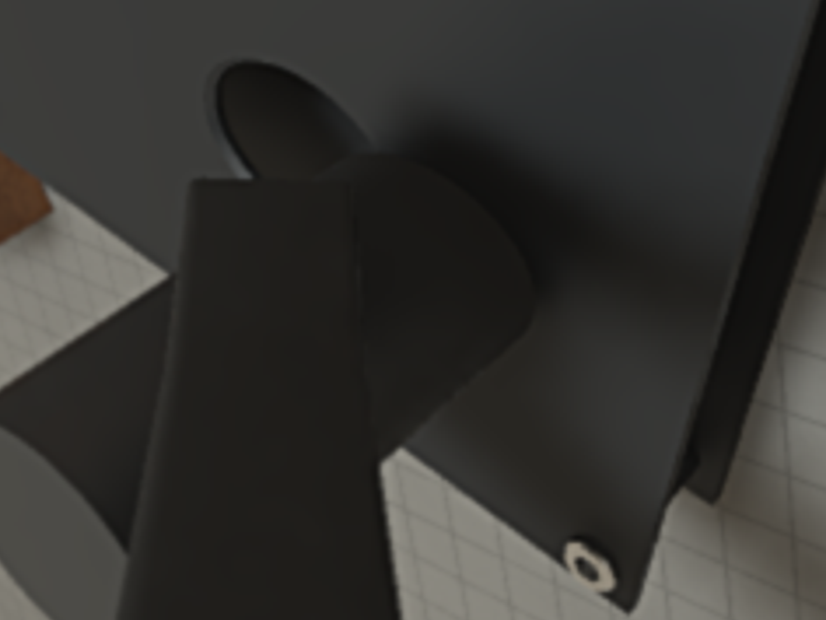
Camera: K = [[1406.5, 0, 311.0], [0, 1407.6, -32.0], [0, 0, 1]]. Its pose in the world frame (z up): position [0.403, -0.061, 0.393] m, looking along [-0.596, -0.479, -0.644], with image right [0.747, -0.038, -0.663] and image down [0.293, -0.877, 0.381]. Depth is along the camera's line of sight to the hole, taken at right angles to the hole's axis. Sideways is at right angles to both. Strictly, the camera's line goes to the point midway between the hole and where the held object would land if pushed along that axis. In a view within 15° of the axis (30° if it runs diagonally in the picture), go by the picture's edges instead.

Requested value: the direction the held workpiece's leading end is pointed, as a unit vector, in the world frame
[0.00, -0.04, -1.00]

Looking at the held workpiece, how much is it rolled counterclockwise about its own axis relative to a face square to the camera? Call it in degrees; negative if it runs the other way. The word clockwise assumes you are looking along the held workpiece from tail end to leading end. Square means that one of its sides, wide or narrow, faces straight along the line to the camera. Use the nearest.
34

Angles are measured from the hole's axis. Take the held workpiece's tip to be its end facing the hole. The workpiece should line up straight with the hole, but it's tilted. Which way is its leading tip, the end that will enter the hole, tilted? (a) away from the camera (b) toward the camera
a

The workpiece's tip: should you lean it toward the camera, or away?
toward

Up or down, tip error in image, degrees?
Down 2°

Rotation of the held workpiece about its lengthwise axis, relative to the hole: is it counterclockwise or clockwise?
counterclockwise

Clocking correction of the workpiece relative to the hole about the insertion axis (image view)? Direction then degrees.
CW 3 deg

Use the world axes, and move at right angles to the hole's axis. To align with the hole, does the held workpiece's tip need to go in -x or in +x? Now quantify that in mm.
22.3 mm -x

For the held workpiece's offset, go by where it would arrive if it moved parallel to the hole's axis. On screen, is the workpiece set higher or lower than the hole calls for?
lower

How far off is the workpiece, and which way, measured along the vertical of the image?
17.8 mm toward the bottom

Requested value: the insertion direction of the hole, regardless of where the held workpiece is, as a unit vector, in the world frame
[0.00, 0.00, -1.00]

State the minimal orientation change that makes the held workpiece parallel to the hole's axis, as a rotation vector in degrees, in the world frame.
[2, 0, 0]

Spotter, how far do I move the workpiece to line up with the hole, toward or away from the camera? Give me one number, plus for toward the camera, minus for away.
-13.6 mm

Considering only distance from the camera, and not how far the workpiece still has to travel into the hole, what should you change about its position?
Move it farther from the camera
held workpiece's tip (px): (424, 248)
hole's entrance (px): (295, 153)
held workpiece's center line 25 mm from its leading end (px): (273, 366)
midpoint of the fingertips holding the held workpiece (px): (266, 345)
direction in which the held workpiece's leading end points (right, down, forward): [0.66, -0.34, 0.67]
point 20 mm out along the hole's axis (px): (177, 235)
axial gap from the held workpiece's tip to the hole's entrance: 3.0 mm
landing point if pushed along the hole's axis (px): (441, 234)
